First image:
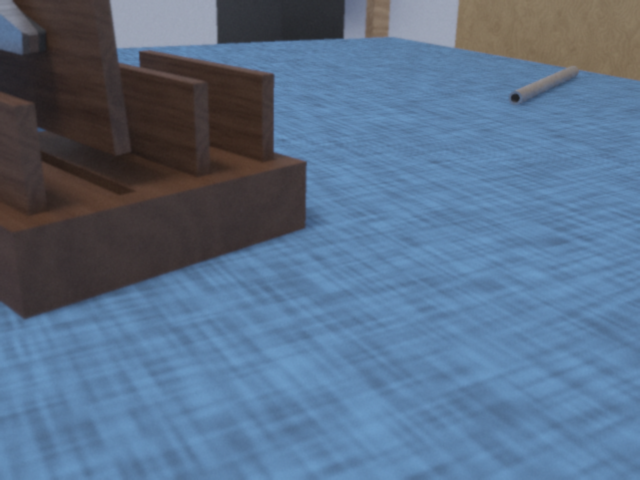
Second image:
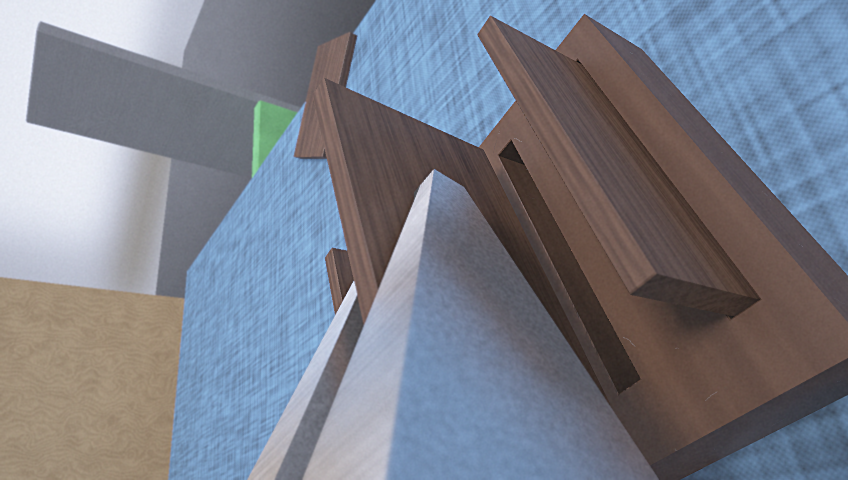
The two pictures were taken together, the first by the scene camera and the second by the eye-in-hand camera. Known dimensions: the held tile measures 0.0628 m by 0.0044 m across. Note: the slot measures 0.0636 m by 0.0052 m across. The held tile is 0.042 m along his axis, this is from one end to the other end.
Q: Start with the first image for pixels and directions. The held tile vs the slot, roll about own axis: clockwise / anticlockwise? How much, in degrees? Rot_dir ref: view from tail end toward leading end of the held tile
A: 1° anticlockwise

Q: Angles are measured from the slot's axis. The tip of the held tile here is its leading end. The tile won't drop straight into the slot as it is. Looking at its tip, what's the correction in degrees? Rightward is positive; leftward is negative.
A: -4°

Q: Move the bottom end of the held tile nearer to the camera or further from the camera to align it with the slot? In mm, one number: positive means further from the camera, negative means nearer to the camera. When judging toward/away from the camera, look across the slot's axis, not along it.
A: -4.5

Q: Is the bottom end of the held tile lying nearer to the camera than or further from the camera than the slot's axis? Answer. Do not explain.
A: further

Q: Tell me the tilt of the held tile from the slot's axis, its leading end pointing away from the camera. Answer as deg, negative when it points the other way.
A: 2

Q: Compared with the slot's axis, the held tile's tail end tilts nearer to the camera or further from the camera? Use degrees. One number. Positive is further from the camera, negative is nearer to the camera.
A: -2
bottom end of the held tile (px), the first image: [62, 132]
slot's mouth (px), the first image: [67, 166]
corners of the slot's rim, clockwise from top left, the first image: [8, 146], [24, 143], [137, 190], [119, 195]
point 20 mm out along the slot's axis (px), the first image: [59, 94]
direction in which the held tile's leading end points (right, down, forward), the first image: [0.03, 0.91, 0.41]
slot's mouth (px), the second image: [555, 247]
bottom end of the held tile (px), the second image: [528, 261]
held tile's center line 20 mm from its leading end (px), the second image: [452, 237]
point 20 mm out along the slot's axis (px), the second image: [482, 228]
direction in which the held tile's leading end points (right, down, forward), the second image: [0.78, 0.23, 0.59]
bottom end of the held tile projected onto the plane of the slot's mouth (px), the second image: [558, 267]
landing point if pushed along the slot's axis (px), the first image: [65, 162]
